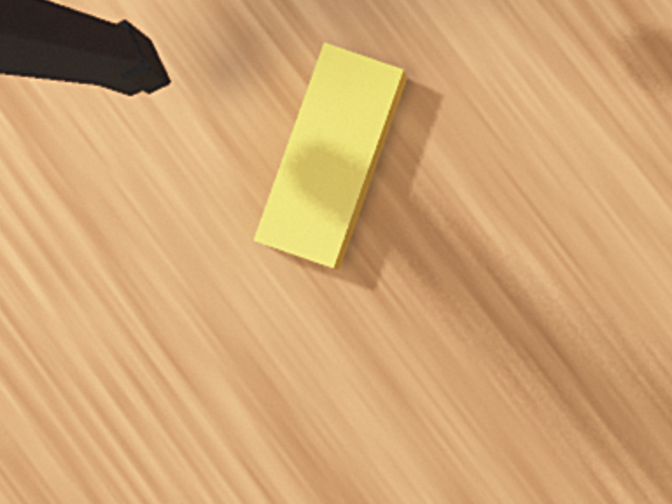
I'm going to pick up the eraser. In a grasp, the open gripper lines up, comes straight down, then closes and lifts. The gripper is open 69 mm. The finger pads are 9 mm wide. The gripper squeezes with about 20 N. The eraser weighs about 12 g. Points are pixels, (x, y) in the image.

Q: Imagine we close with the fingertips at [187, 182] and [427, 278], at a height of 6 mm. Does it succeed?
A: Yes.
